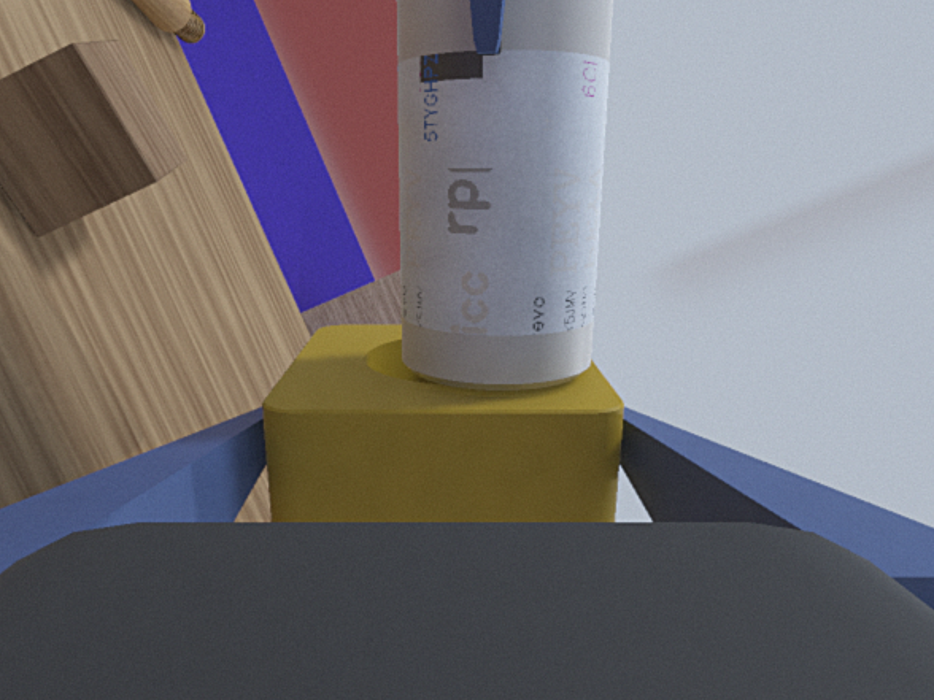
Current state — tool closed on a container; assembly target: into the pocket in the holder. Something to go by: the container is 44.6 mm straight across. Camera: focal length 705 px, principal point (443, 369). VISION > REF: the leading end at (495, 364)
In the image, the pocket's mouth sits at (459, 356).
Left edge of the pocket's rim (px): (365, 355)
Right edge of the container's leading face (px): (580, 366)
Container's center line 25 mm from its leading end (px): (497, 259)
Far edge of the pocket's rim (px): (462, 334)
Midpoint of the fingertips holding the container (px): (502, 69)
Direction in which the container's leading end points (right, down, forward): [0.00, 0.96, 0.27]
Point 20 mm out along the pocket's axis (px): (460, 278)
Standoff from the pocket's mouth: 1.1 mm
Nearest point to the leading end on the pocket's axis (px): (460, 352)
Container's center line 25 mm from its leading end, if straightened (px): (497, 260)
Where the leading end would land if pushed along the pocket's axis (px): (495, 369)
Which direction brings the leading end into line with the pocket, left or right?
Left
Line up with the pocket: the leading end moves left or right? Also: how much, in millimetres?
Left, 8.7 mm
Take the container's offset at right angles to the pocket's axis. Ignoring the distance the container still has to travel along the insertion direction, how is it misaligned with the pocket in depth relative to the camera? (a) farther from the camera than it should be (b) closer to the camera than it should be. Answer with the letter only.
b
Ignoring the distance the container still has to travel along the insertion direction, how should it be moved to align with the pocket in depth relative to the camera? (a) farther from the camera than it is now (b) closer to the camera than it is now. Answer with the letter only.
a
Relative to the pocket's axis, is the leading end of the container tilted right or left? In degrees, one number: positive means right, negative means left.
0
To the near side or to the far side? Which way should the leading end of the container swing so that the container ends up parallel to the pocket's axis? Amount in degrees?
0 degrees
